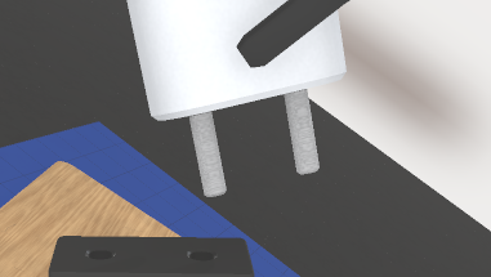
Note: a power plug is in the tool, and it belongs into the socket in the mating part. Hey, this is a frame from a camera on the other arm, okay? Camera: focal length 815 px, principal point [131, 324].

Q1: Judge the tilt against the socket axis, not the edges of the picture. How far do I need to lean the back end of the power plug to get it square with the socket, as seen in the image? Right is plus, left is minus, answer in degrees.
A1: 14°
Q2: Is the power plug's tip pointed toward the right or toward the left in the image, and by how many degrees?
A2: Toward the right, 14°
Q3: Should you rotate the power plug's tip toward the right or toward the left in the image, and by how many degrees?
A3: Toward the left, 14°
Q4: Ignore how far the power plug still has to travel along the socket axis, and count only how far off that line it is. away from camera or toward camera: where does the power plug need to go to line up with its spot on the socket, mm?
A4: toward camera, 13.9 mm
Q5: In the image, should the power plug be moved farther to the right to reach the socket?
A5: No
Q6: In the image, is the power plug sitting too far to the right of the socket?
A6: Yes
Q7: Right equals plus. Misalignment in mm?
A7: 20.5 mm
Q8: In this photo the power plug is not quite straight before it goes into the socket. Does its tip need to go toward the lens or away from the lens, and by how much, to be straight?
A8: Away from the lens, 11°
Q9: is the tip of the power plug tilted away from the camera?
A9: no
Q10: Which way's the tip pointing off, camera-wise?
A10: Toward the camera.
